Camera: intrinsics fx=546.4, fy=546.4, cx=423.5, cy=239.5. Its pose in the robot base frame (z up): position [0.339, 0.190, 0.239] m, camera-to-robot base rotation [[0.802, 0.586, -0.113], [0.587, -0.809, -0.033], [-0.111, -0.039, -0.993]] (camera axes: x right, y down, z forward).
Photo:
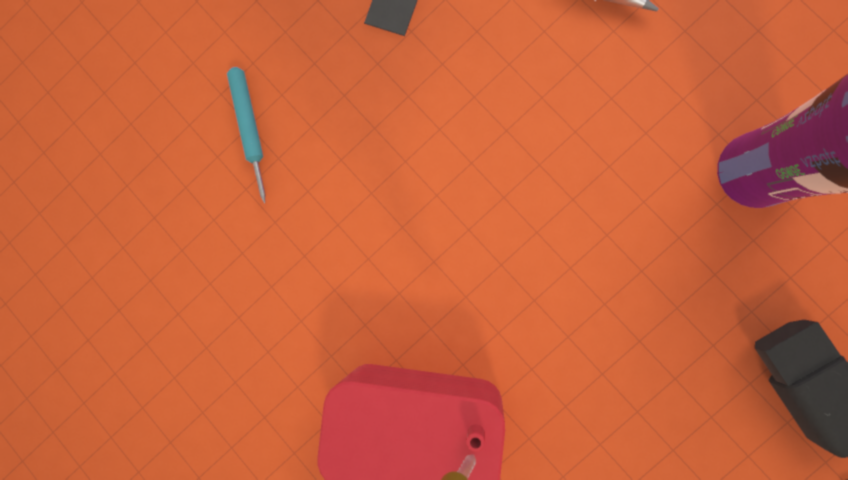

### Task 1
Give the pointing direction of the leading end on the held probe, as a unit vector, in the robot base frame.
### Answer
[0.14, 0.08, -0.99]
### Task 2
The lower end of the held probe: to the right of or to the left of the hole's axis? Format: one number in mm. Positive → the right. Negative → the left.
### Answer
-0.4
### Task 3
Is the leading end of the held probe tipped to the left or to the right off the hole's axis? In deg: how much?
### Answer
right, 9°
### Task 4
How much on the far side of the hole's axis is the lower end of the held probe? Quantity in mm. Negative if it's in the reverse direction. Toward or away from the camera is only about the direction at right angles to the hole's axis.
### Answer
0.3
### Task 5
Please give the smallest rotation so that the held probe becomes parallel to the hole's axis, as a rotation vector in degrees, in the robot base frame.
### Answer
[-5, 8, 0]
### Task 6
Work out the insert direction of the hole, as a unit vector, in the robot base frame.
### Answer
[0.00, 0.00, -1.00]
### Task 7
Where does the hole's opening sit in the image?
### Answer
(475, 443)
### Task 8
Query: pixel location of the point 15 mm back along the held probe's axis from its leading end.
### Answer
(464, 471)
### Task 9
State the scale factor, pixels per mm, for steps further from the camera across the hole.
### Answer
2.9
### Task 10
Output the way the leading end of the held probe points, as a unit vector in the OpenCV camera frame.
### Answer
[0.27, 0.05, 0.96]
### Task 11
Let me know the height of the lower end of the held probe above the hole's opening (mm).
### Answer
11.1 mm
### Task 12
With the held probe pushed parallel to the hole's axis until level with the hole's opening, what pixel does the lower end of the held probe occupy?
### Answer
(474, 443)
